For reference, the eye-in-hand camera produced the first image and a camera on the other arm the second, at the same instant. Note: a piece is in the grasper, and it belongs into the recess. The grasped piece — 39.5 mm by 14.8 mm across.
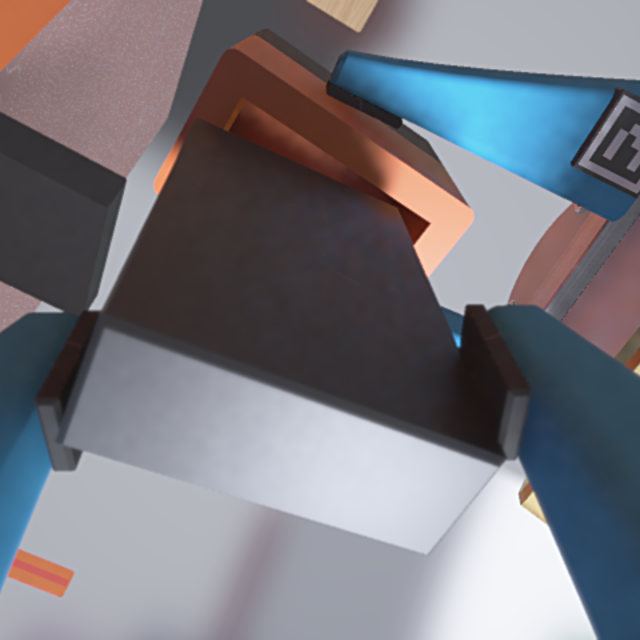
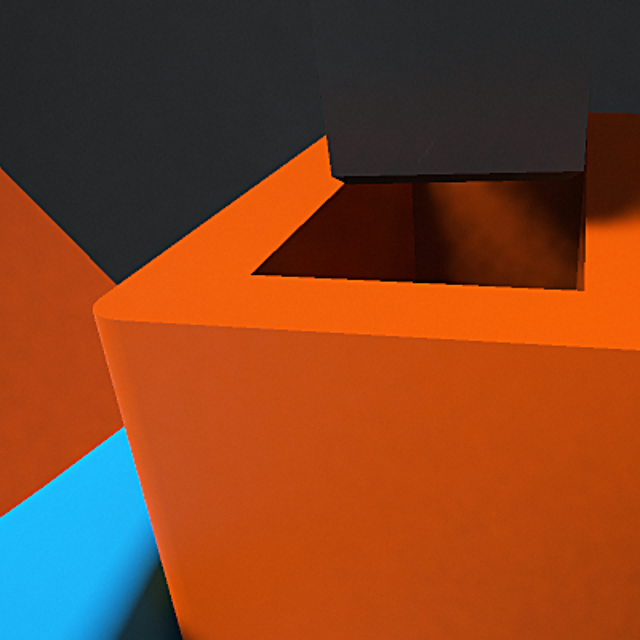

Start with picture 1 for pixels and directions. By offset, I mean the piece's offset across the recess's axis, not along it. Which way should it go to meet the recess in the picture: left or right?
Right
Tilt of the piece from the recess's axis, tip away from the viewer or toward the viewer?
Toward
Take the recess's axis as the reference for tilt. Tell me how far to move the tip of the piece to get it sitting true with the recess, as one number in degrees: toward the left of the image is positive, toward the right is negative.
-4°
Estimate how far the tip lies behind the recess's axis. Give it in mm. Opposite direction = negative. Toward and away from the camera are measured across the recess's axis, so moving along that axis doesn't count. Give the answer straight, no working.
-1.1
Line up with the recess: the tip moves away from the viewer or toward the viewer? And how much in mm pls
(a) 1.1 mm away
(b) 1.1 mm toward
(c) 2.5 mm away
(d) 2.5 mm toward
a
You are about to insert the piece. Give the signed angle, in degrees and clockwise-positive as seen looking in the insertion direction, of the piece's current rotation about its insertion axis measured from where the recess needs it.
-8°
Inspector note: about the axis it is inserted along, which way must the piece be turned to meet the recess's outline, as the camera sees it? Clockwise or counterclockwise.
clockwise
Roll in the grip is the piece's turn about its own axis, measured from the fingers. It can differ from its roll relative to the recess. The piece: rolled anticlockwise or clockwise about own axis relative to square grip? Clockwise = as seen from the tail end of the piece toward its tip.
Clockwise
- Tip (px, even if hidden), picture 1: (284, 199)
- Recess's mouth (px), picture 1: (314, 202)
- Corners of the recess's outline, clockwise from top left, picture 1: (241, 96), (431, 223), (377, 293), (194, 180)
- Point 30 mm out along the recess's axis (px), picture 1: (309, 260)
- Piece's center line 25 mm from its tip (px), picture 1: (284, 255)
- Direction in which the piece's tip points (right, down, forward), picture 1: [-0.04, -0.51, 0.86]
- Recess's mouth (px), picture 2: (468, 177)
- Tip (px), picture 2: (461, 98)
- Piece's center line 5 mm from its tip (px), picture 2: (459, 31)
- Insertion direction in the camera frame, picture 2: [0.01, 0.86, 0.50]
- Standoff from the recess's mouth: 4.8 mm
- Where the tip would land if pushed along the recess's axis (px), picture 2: (461, 159)
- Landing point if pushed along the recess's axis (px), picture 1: (285, 191)
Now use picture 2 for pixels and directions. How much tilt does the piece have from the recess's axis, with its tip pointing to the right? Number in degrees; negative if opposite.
1
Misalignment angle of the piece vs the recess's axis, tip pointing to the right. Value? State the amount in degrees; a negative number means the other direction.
1
